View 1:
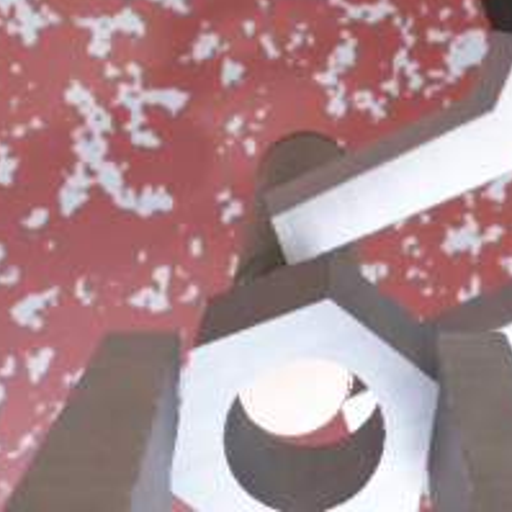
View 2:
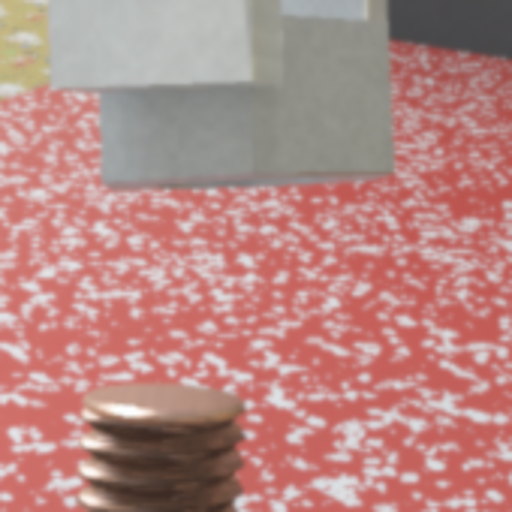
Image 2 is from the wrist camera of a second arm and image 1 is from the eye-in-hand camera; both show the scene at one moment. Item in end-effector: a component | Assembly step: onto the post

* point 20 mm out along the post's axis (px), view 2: (175,184)
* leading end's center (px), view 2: (245,183)
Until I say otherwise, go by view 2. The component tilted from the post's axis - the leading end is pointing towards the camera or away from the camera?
towards
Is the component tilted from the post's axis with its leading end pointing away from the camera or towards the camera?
towards
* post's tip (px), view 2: (164,396)
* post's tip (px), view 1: (292,378)
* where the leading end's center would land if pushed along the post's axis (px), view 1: (311,317)
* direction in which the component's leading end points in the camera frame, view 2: [0.04, 0.99, -0.12]
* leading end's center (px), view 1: (310,375)
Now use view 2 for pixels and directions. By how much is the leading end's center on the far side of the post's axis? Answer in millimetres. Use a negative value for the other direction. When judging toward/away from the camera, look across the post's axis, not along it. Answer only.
-4.9
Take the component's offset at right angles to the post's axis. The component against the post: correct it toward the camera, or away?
away
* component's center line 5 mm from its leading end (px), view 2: (243,129)
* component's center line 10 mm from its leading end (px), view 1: (306,419)
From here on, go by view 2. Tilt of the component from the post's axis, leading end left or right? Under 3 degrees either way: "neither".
right
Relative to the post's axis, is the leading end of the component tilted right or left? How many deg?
right, 5 degrees
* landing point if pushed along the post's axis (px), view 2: (234,408)
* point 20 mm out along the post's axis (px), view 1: (288,443)
